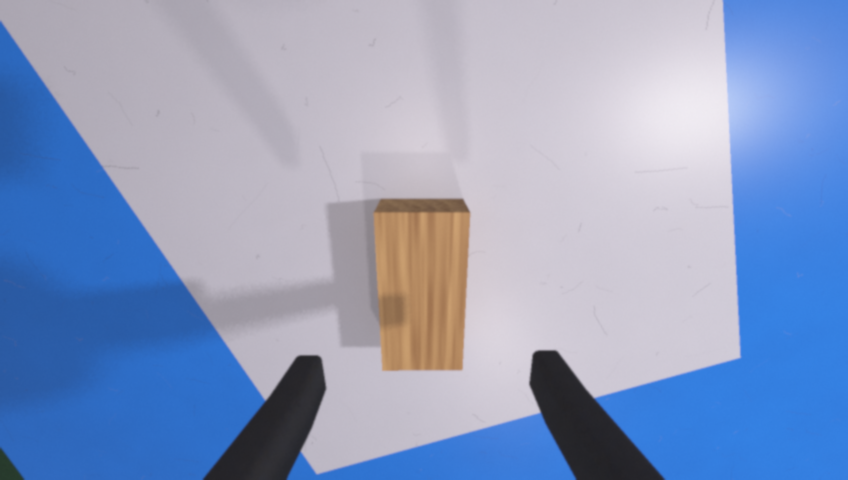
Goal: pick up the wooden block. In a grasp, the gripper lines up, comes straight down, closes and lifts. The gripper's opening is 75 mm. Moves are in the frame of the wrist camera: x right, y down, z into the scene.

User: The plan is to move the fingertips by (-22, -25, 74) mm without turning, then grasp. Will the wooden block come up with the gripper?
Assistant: No

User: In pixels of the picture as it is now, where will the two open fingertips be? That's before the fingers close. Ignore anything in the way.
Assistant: (325, 280) and (452, 277)
